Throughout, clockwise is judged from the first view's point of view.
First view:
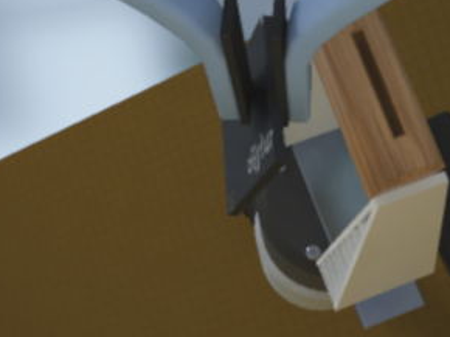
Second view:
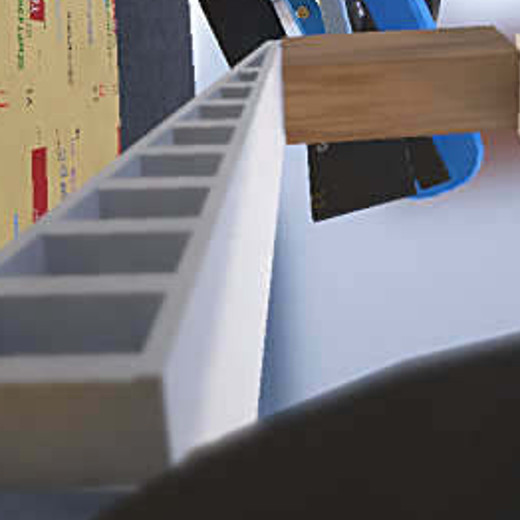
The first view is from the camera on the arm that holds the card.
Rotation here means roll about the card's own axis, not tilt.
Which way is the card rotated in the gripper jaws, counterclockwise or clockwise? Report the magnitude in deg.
Counterclockwise, 8.6 degrees

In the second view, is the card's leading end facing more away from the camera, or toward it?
Toward

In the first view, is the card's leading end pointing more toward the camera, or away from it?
Away
